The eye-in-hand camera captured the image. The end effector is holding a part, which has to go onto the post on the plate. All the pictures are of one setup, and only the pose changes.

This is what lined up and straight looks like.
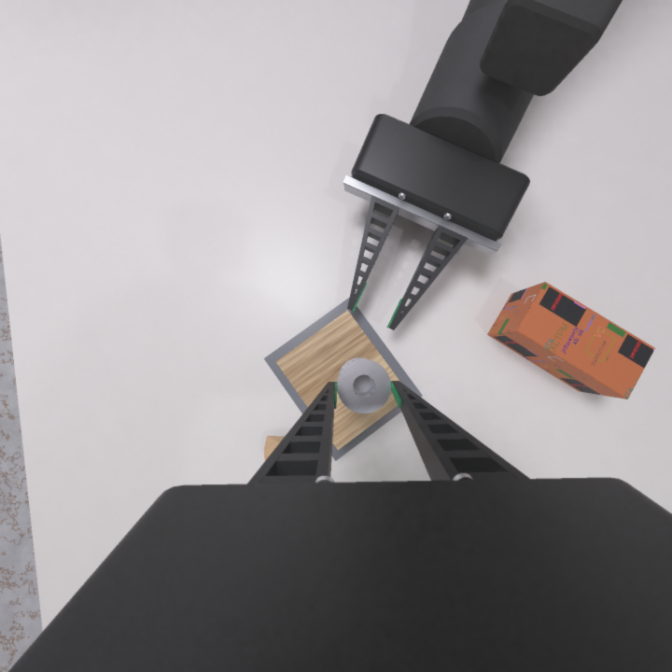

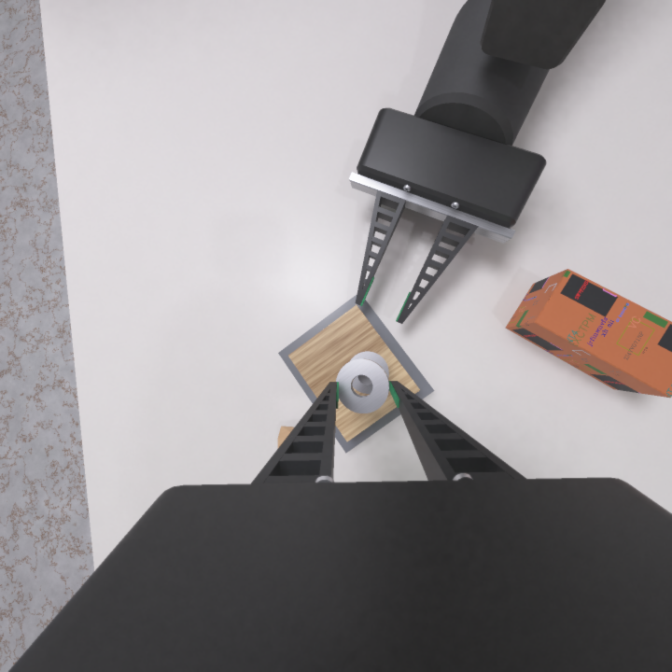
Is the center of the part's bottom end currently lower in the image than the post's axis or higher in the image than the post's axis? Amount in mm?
4.7 mm lower

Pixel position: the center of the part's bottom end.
(363, 384)

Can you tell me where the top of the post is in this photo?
(367, 375)

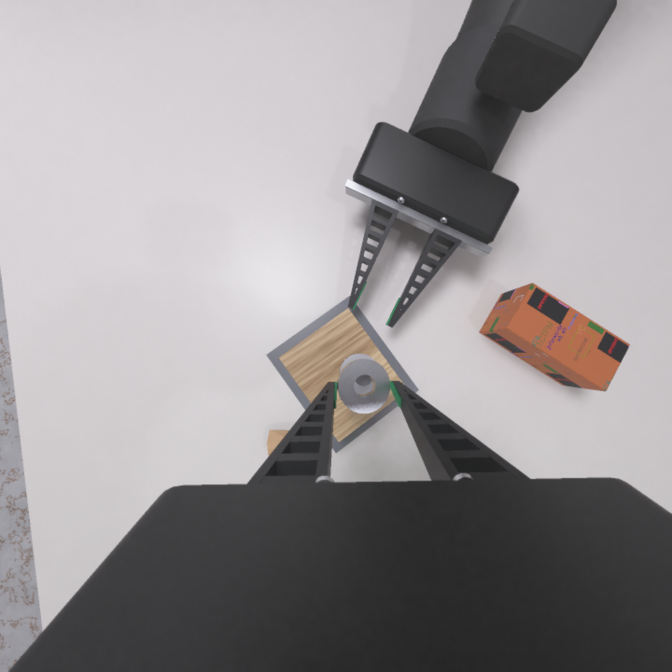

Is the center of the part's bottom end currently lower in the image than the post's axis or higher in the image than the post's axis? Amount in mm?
3.0 mm lower

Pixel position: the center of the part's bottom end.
(362, 384)

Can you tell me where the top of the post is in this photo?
(363, 377)

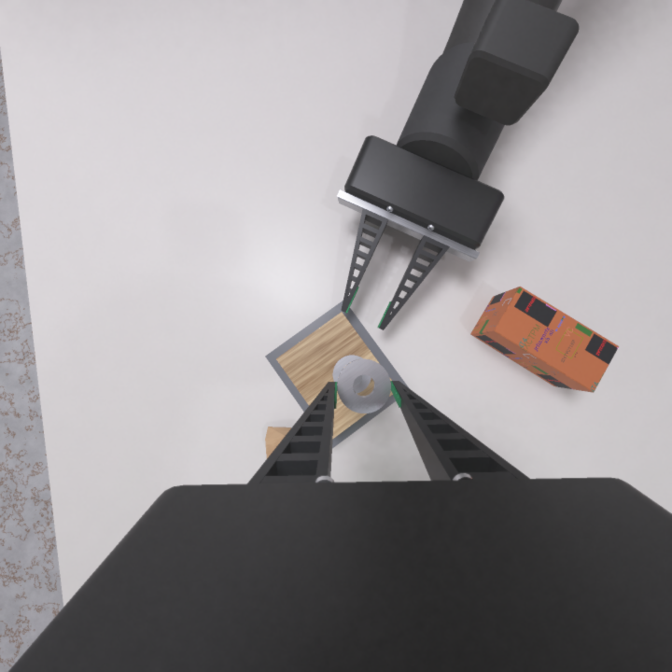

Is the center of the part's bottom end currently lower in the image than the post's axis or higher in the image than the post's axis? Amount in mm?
1.7 mm lower

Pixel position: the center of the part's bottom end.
(363, 384)

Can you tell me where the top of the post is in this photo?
(353, 377)

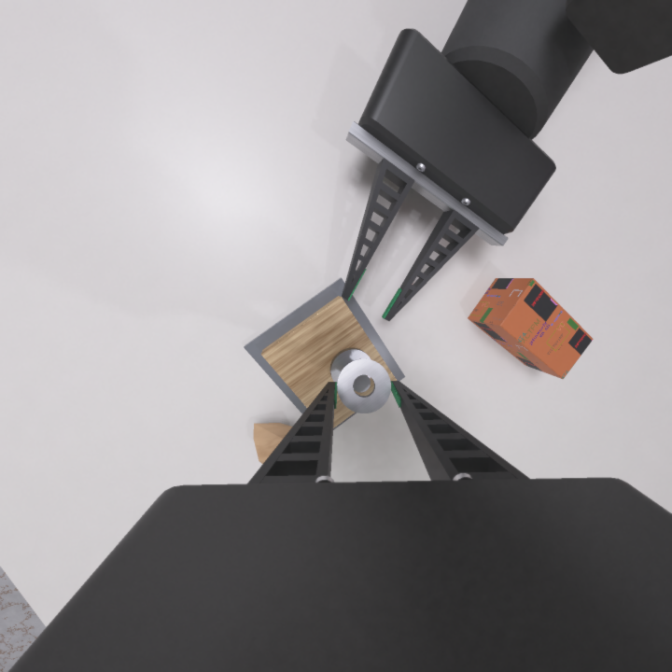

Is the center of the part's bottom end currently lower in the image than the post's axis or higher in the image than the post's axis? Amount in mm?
2.8 mm higher

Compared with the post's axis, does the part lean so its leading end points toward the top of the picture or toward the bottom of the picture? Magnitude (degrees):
17.3° down

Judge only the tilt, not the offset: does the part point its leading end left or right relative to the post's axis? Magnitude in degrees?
11.5° right

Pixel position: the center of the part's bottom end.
(363, 384)

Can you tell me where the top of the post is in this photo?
(361, 383)

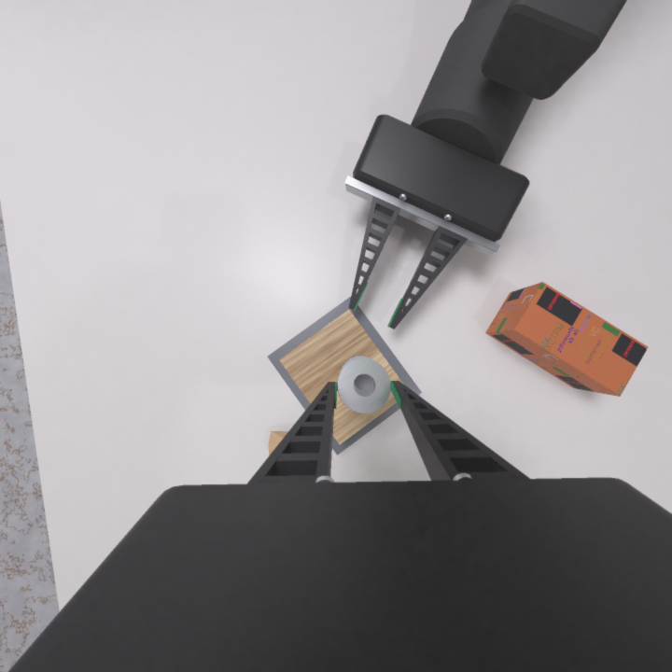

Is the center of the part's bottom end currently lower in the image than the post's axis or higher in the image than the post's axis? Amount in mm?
0.6 mm lower

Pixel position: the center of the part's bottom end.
(362, 385)

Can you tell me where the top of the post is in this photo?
(363, 381)

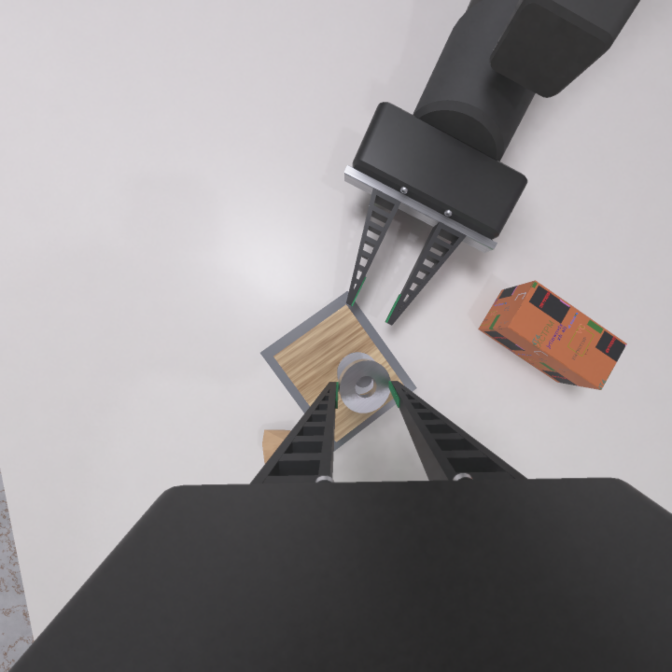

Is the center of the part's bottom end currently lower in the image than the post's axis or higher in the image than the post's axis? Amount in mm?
1.8 mm lower

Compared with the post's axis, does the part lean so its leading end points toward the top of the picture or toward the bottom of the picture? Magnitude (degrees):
6.8° up

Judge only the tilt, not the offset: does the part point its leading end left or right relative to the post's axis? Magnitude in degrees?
9.3° left

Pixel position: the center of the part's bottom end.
(363, 384)

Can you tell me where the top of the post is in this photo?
(363, 378)

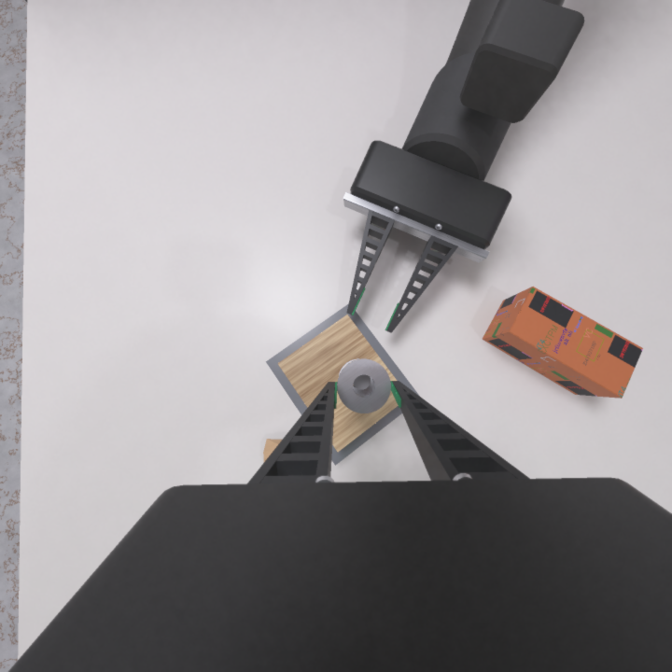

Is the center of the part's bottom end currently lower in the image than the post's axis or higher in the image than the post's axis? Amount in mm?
2.5 mm lower

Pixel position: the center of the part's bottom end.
(363, 384)

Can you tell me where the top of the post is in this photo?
(361, 380)
